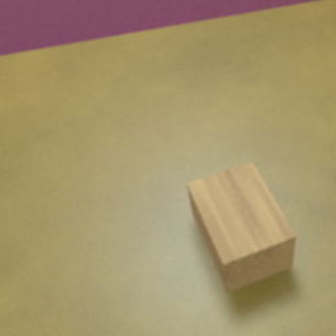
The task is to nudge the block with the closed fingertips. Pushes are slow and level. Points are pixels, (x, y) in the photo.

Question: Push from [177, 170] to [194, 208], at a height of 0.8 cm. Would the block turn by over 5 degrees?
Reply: Yes
